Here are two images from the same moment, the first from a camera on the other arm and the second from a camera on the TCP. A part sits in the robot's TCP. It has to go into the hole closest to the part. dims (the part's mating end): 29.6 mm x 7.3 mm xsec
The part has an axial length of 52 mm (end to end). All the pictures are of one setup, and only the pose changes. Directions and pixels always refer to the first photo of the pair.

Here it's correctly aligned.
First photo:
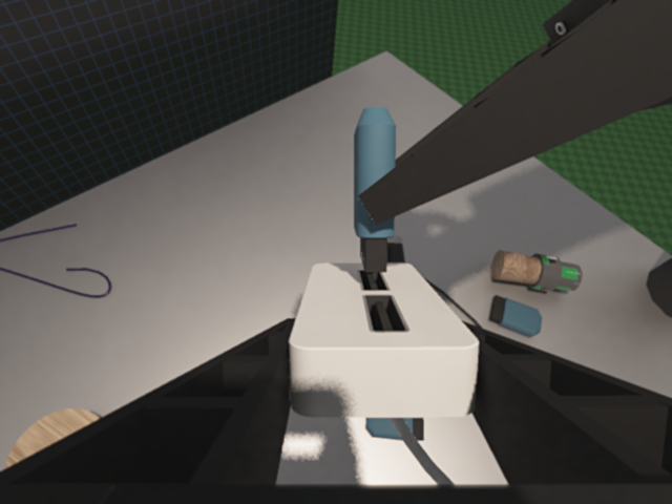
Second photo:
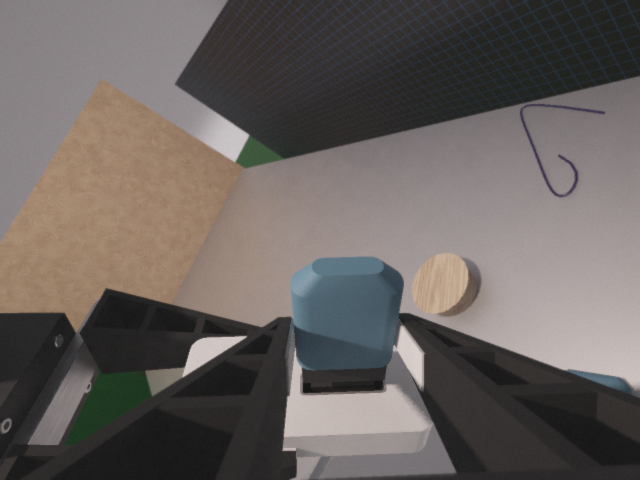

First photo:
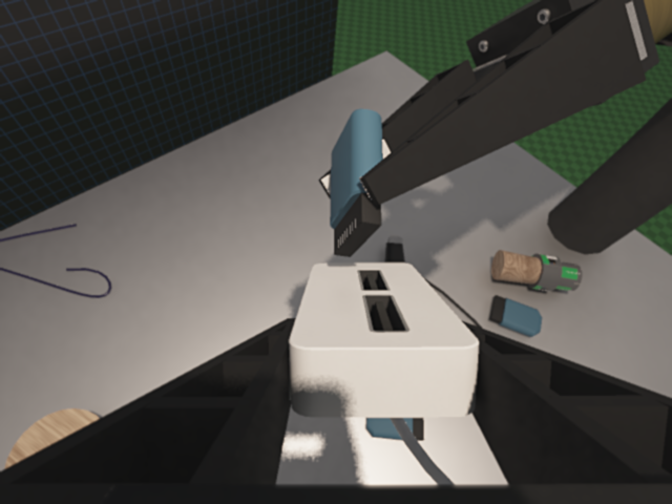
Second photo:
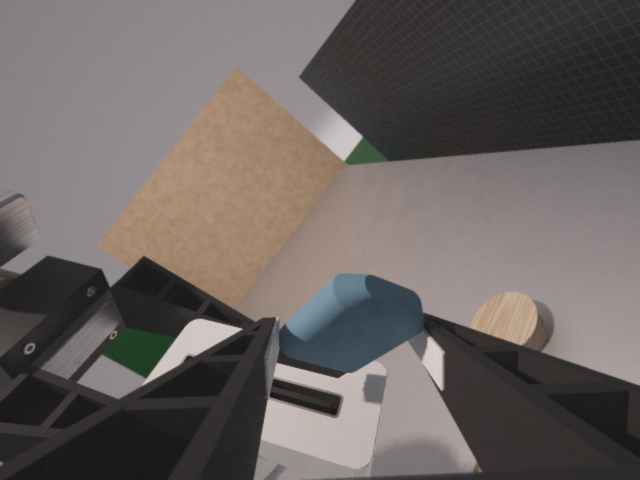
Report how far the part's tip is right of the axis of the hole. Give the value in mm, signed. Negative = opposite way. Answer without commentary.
-5.9

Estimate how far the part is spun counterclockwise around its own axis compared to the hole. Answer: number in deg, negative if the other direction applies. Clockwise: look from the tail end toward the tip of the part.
19

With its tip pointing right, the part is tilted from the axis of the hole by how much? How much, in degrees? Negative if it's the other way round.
1
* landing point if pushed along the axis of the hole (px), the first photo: [355, 279]
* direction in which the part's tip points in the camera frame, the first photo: [-0.01, 0.92, -0.40]

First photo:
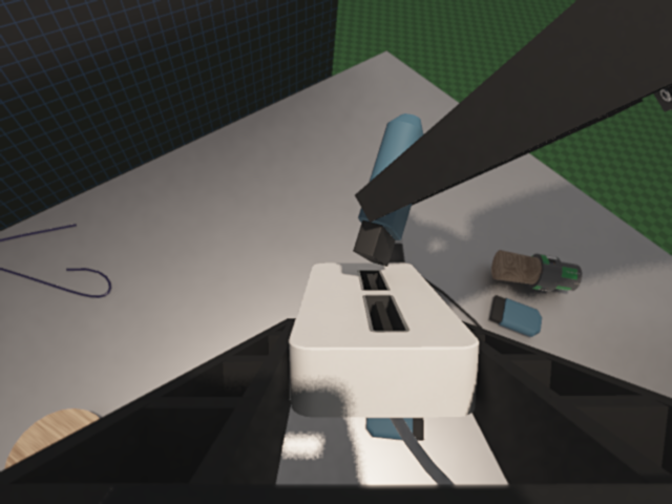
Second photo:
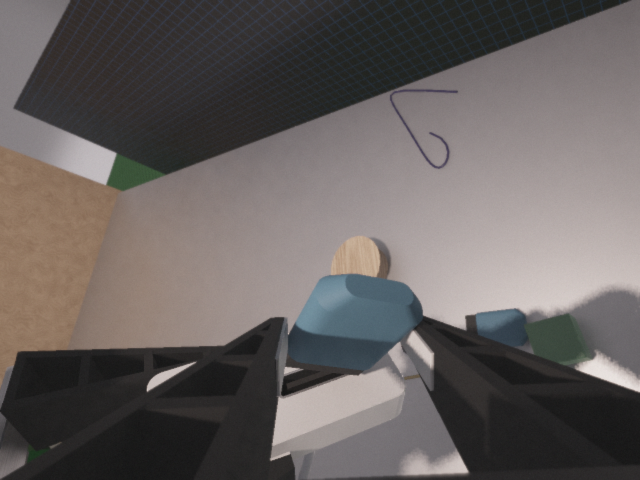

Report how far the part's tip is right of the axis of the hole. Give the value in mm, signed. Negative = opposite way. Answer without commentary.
-0.2

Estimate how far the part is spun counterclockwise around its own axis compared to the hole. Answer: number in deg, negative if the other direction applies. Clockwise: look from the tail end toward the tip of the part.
-19

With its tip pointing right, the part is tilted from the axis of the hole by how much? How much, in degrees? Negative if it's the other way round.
-17
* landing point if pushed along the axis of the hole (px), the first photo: [371, 278]
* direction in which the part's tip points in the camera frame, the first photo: [-0.30, 0.95, -0.06]
